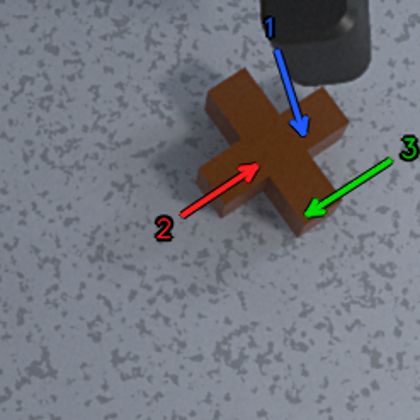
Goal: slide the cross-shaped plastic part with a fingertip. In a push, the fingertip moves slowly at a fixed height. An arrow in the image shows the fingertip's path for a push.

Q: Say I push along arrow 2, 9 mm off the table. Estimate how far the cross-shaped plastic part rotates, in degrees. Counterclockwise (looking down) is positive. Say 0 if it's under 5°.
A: 0
